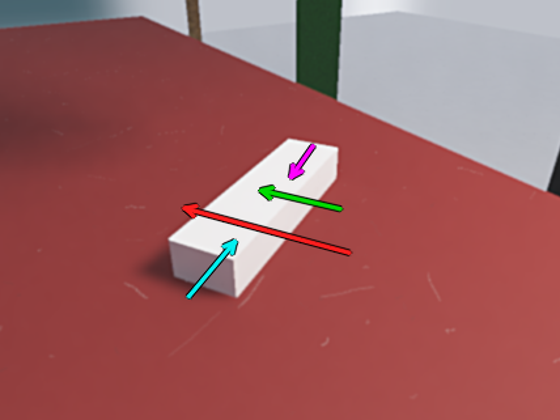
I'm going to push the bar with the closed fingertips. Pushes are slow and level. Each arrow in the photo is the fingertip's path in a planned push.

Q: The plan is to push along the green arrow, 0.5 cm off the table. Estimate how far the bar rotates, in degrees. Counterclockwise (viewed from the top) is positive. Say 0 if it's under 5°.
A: 37
